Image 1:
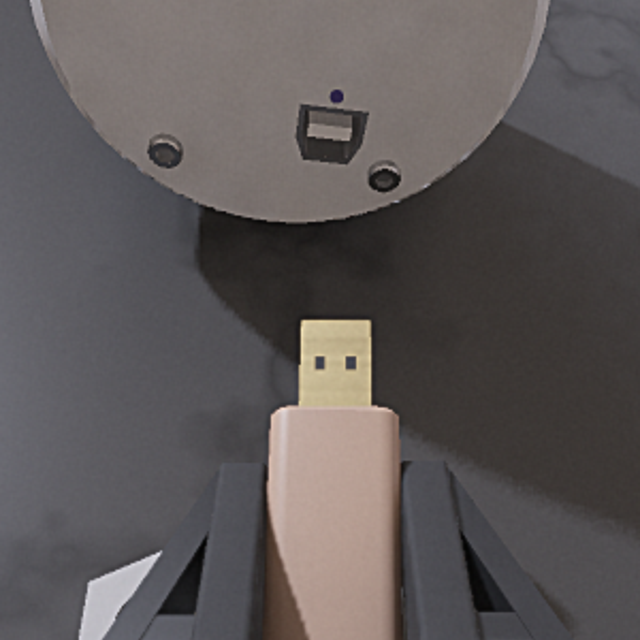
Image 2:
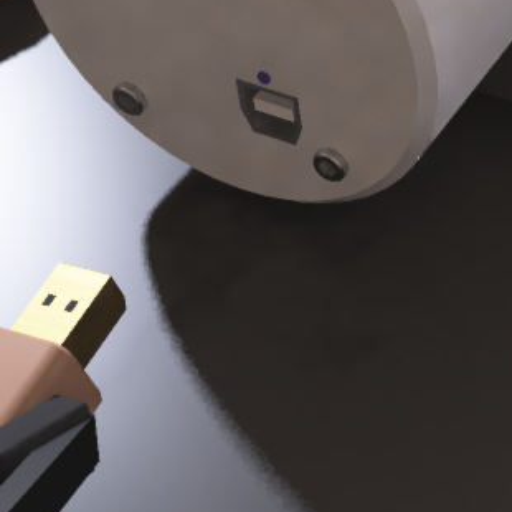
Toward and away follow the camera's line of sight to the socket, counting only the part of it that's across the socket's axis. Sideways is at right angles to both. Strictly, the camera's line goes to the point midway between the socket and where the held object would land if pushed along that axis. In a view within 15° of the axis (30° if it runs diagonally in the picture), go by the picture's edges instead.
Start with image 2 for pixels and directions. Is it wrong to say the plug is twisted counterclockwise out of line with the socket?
No
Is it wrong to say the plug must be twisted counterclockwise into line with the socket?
Yes
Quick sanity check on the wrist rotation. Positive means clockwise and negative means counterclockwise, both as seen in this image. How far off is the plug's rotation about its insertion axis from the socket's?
-9.2°
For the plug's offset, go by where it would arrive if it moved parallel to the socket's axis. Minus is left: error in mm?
-1.6 mm
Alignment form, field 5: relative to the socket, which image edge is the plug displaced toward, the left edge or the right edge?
Left edge
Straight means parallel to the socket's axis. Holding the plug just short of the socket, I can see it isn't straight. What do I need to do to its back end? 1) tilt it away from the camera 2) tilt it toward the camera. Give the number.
2
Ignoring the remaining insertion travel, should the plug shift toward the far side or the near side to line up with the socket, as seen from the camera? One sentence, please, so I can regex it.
It should shift toward the far side.
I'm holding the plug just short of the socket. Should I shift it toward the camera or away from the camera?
I should shift it away from the camera.
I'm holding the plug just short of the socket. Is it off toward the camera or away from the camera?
It's off toward the camera.
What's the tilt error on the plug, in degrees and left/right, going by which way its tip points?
6.1° left
